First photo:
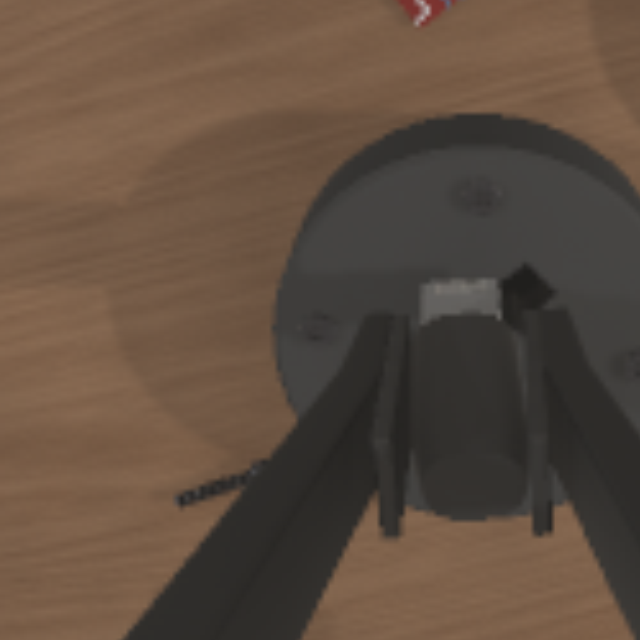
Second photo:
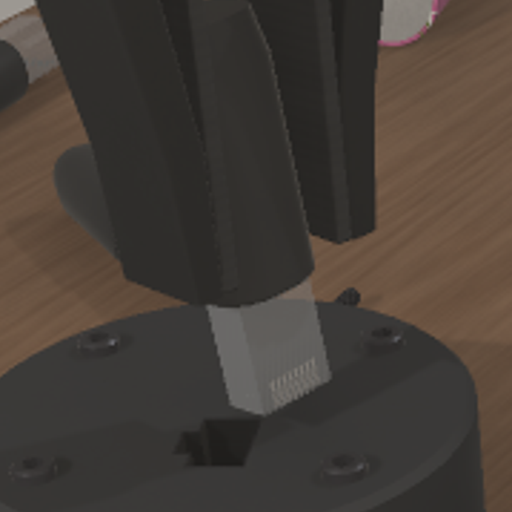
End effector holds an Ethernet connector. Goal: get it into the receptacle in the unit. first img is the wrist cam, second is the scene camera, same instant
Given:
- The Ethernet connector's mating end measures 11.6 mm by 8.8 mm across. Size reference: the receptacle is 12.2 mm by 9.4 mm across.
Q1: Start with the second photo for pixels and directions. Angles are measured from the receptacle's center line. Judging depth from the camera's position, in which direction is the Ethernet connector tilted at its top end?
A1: Away from the camera's position
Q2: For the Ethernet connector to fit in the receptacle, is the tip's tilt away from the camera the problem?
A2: No
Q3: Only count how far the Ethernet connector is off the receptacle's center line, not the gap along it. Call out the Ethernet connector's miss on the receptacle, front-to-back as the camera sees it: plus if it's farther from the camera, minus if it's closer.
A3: +2.7 mm
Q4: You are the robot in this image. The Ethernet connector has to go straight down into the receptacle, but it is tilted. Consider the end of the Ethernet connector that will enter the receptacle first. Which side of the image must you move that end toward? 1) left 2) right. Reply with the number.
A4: 1
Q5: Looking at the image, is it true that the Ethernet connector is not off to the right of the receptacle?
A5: No
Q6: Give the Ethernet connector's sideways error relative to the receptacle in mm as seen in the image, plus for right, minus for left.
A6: +8.2 mm
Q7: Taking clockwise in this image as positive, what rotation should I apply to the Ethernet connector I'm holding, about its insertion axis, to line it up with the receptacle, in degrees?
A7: -39°
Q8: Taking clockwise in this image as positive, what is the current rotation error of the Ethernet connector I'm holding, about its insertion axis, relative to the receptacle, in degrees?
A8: +39°
